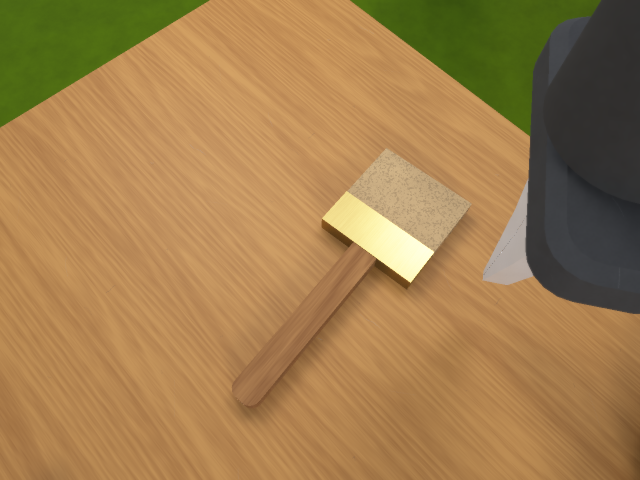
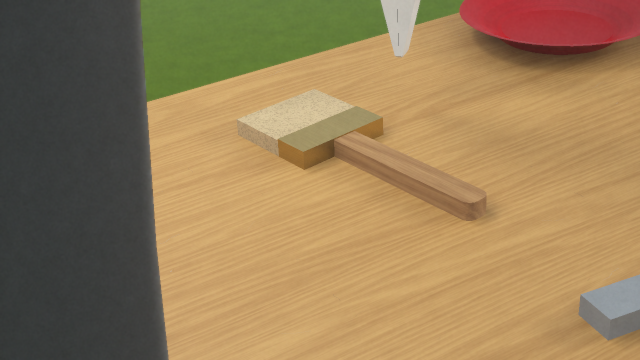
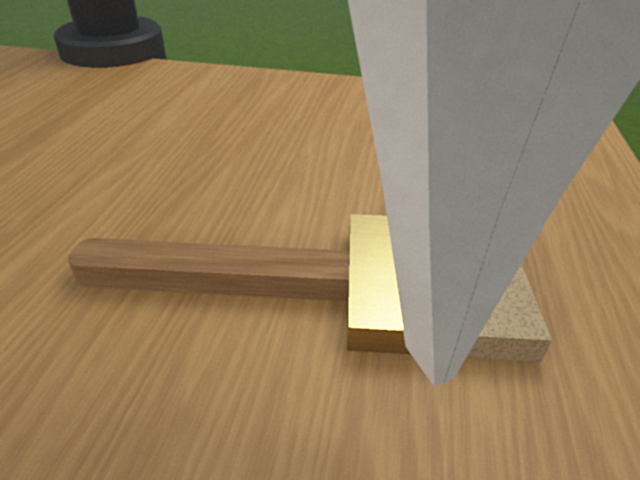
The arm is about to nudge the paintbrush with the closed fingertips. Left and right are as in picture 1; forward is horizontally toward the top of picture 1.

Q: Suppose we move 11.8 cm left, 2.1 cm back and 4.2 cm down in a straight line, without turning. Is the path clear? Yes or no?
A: No
